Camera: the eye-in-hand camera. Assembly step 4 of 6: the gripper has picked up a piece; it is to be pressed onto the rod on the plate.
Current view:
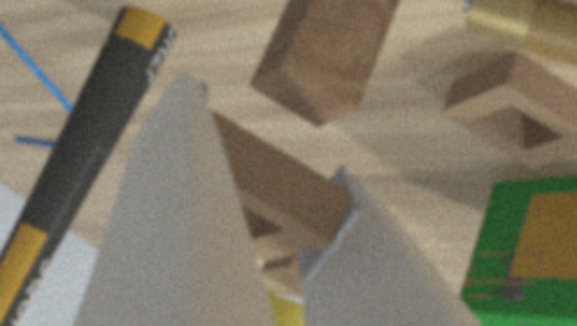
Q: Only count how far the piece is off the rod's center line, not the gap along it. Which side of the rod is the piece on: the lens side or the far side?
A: the far side
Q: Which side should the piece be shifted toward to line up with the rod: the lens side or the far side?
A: the lens side
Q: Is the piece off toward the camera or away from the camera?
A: away from the camera
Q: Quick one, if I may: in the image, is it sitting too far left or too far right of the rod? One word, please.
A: left
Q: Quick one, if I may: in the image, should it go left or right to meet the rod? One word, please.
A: right
